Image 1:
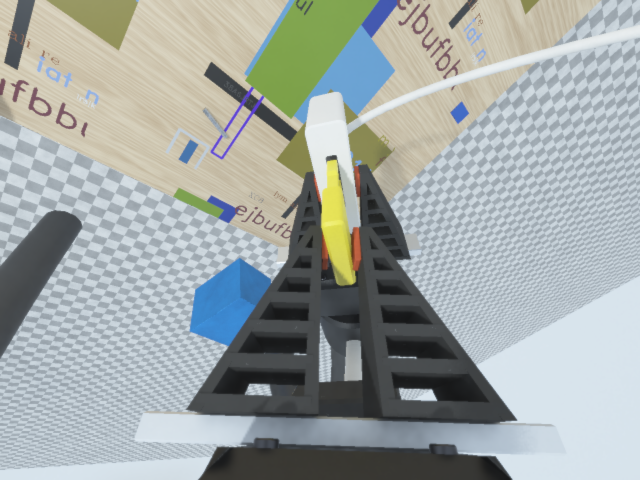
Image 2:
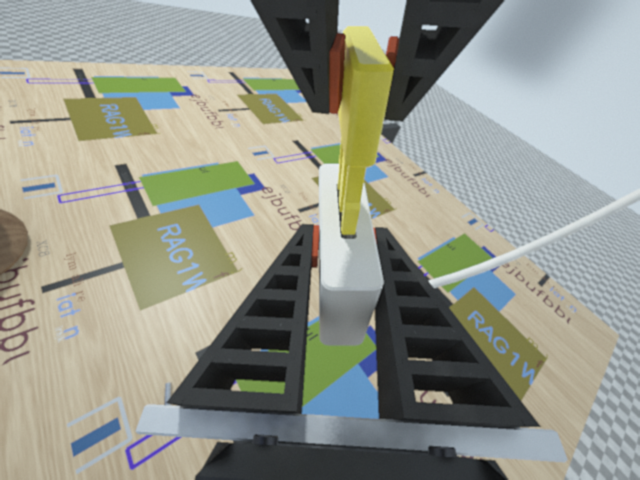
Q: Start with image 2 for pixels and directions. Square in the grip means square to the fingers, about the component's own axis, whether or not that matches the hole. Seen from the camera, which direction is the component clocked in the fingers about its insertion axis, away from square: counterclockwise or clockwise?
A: counterclockwise
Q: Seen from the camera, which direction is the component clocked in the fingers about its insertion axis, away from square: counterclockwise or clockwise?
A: counterclockwise
